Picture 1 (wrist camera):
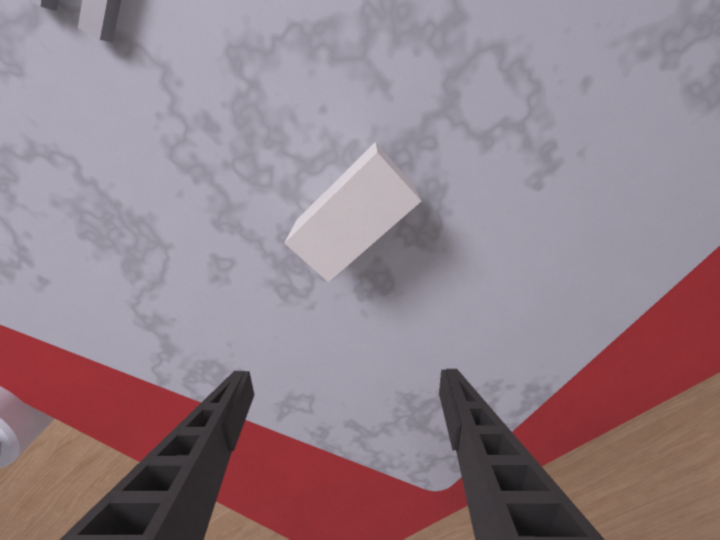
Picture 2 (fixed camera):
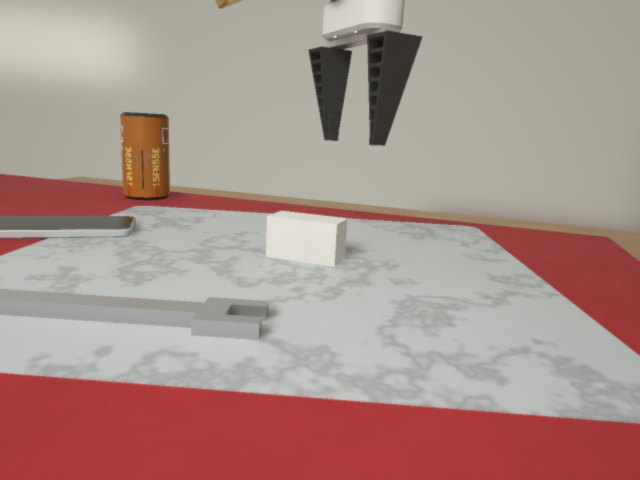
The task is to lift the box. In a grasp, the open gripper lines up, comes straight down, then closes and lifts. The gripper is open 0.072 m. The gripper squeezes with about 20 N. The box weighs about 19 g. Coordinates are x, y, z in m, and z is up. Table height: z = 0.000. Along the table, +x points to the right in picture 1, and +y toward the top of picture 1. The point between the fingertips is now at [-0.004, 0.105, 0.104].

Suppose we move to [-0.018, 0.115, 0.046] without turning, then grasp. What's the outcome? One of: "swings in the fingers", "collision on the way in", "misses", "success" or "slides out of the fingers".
misses

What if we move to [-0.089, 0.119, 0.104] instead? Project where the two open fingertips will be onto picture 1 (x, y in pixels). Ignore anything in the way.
[20, 352] and [210, 350]

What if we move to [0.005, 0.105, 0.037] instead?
[303, 294] and [434, 292]

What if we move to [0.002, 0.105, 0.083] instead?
[279, 347] and [444, 345]

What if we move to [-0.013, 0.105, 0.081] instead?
[247, 343] and [409, 342]

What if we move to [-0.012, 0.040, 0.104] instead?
[255, 487] and [408, 487]

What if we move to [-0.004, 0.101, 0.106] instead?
[253, 392] and [439, 391]

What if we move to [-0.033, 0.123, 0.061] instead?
[212, 286] and [364, 283]

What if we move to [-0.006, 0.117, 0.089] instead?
[254, 333] and [430, 331]
